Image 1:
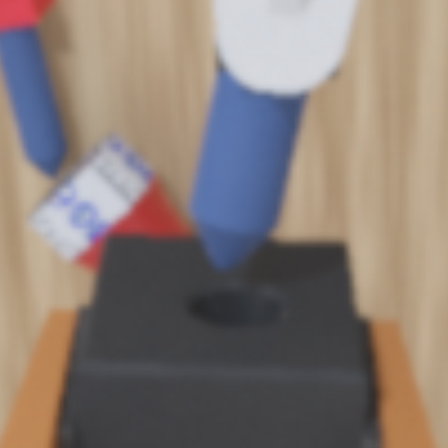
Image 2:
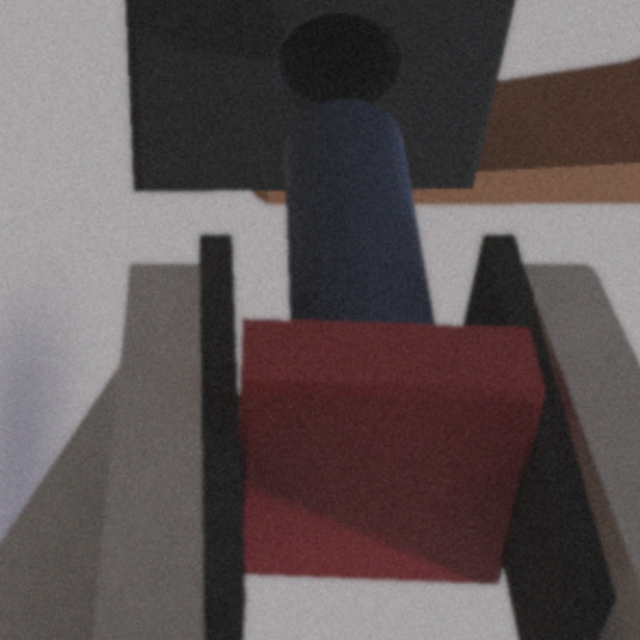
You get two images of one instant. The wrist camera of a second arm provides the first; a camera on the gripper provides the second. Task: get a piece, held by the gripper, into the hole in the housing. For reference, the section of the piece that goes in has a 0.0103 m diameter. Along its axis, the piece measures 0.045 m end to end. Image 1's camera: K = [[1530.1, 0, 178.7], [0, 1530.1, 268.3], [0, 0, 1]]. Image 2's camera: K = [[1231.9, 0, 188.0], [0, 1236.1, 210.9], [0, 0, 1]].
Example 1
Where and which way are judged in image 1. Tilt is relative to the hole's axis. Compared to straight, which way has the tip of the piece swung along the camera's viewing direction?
Toward the camera
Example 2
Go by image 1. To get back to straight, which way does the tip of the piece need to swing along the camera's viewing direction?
Away from the camera
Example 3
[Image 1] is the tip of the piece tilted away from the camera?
no
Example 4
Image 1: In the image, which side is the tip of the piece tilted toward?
Left
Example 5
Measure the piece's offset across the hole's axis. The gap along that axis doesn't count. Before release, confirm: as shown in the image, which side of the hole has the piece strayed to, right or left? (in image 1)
Left
